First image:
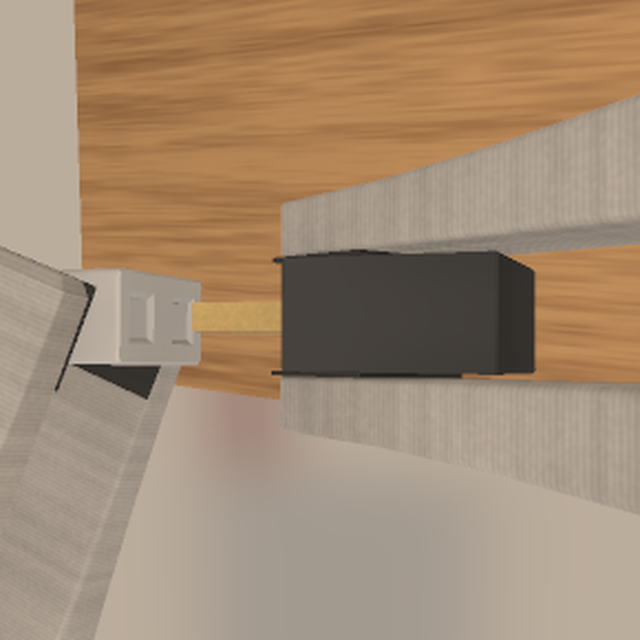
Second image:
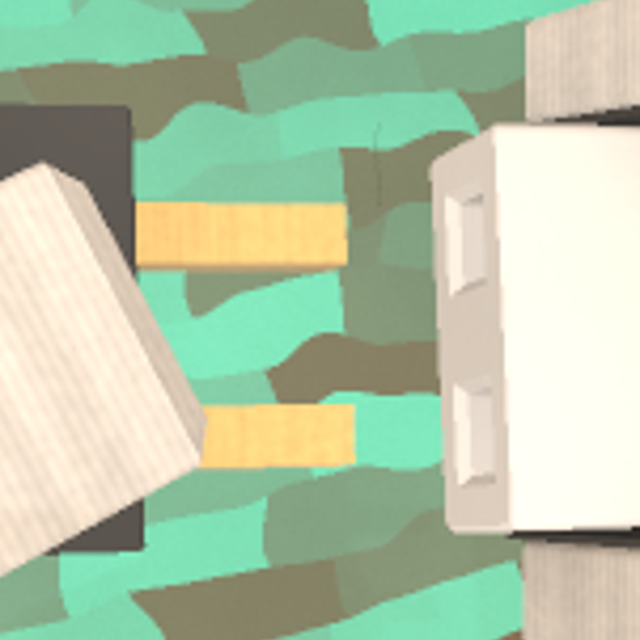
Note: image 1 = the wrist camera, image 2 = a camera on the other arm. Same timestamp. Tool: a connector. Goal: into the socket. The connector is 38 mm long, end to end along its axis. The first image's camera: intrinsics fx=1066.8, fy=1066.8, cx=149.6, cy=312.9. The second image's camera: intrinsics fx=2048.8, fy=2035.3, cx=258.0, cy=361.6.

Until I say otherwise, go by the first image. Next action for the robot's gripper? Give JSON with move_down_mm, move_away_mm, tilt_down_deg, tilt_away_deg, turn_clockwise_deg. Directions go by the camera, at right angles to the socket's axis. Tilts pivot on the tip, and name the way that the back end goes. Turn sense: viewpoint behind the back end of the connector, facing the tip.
{"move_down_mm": 0.0, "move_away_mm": 0.0, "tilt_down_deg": 0, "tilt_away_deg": 0, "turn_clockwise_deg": 0}
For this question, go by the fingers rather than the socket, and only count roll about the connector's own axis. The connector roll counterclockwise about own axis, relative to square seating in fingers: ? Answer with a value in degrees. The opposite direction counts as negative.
0.0
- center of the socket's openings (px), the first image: (163, 319)
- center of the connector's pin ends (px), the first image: (218, 319)
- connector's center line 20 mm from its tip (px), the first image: (366, 318)
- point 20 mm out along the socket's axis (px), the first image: (303, 318)
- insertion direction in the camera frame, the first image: [-0.88, 0.01, 0.47]
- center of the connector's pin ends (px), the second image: (341, 336)
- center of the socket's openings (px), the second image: (469, 335)
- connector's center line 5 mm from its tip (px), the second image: (261, 337)
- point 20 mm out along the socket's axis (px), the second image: (148, 338)
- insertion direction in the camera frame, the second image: [0.97, -0.01, 0.25]
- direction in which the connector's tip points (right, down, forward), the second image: [0.97, -0.01, 0.25]
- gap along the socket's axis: 8.1 mm
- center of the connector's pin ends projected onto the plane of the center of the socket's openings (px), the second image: (469, 335)
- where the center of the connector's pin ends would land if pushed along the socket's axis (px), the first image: (163, 319)
